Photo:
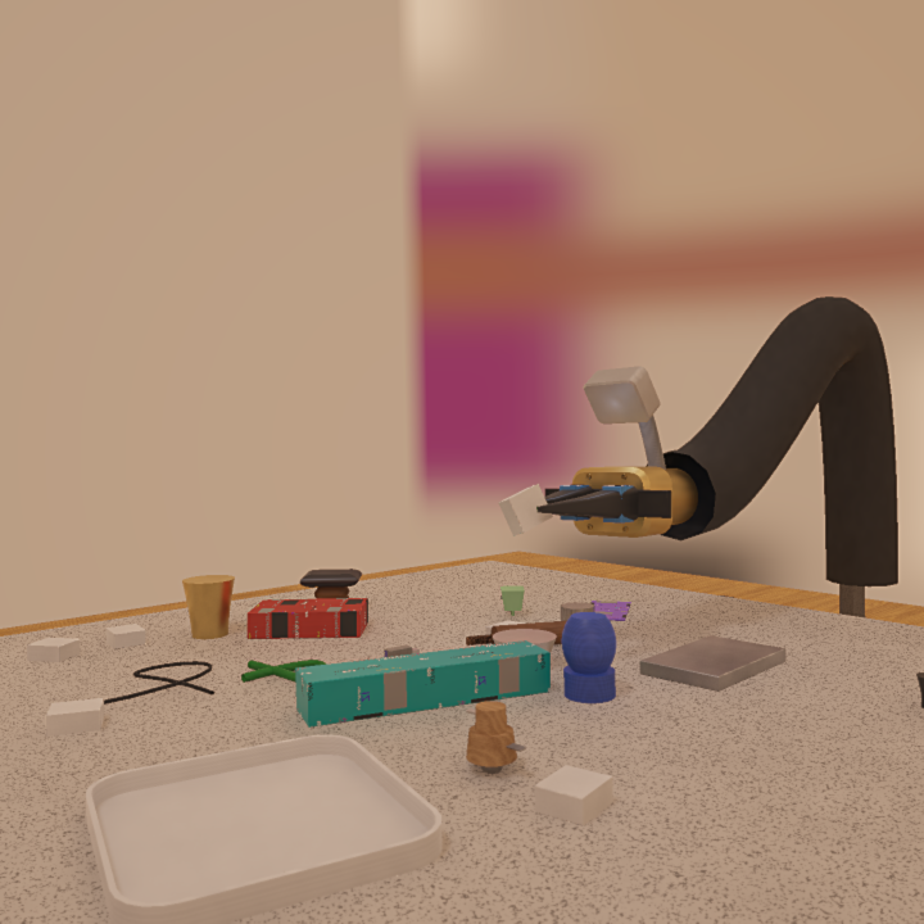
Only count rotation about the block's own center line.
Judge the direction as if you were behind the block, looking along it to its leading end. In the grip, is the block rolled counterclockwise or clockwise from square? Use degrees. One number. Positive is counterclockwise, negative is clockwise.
-16.6
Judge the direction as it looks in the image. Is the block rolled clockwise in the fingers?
no
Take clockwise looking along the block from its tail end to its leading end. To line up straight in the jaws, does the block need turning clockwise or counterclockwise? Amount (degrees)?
16.6° counterclockwise
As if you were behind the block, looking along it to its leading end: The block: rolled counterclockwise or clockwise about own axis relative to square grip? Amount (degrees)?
16.6° clockwise
